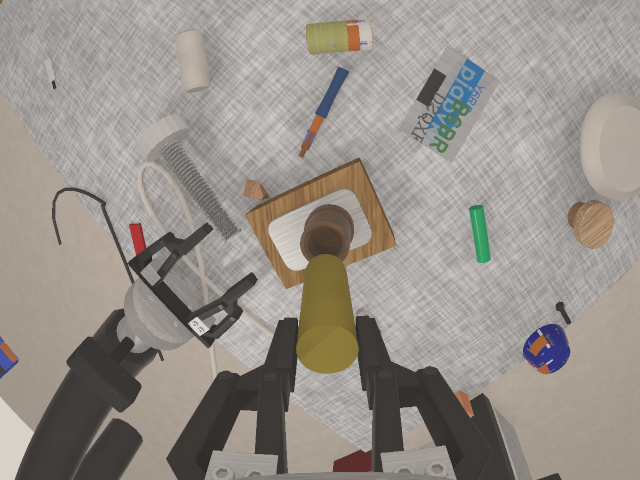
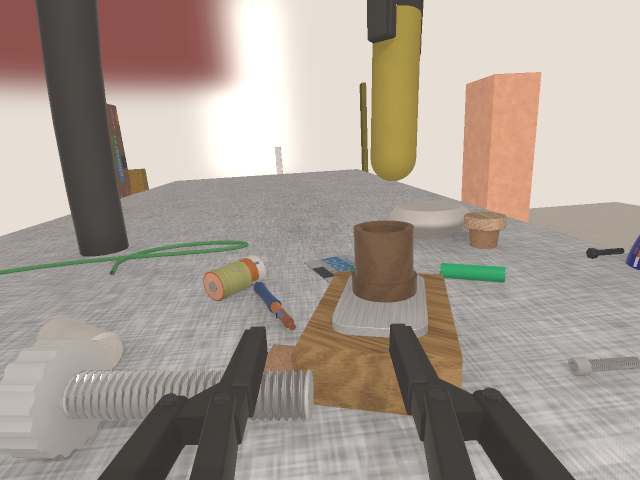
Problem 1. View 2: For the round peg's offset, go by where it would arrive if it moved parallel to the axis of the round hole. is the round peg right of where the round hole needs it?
yes
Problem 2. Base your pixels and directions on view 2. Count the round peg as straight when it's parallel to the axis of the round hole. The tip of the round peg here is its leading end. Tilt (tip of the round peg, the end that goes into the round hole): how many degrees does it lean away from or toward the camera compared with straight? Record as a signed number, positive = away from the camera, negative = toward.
-6°
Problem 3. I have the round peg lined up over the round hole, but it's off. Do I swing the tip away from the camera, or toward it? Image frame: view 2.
Away from the camera.
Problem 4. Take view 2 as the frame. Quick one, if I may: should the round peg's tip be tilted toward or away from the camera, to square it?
Away
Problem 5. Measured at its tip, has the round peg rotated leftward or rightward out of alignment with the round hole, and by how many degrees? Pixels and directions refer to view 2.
Leftward, 2°
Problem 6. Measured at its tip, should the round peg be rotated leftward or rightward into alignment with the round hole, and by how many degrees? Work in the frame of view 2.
Rightward, 2°
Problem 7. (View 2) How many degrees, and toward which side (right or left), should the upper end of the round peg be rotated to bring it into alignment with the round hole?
2° to the left
